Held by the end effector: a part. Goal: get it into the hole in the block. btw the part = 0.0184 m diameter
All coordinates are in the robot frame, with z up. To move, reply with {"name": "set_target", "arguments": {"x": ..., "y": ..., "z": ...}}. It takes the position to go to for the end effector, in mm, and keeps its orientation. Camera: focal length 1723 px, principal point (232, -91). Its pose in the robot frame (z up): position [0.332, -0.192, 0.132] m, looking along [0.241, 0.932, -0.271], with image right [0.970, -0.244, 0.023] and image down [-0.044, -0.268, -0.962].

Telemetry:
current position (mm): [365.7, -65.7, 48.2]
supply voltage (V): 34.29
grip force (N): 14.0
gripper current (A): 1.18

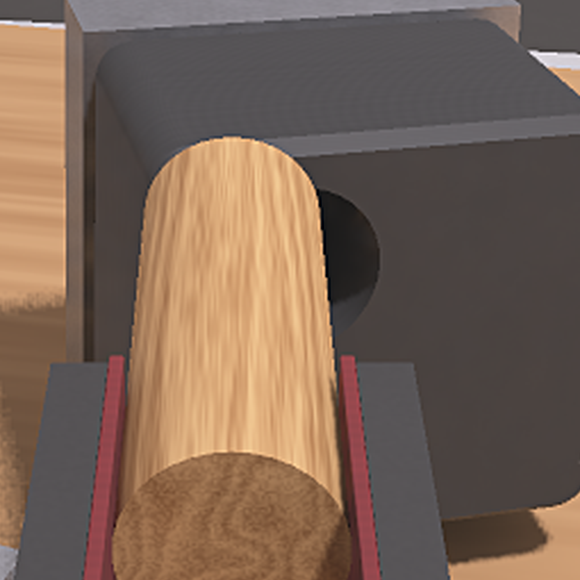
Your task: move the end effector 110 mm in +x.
{"name": "set_target", "arguments": {"x": 475.7, "y": -65.7, "z": 48.2}}
